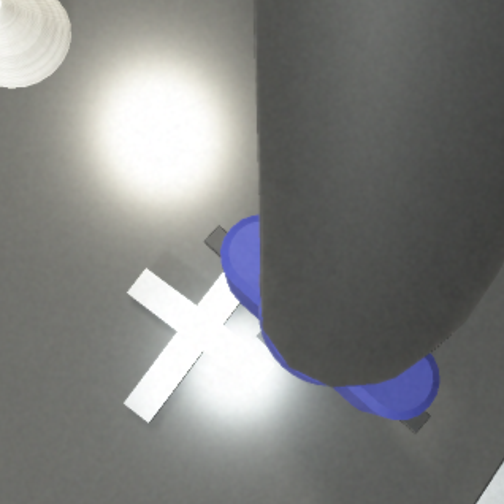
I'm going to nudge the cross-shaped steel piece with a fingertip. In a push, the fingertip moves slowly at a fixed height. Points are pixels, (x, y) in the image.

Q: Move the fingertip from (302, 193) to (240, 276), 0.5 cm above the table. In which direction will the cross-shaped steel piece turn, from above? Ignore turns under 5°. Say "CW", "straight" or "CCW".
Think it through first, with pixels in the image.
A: In the image, it goes mostly down.
The center of mass is at (200, 328).
The push's line passes through the center of mass.
Pushing down, through the center of mass, slides it with almost no turn.
Answer: straight
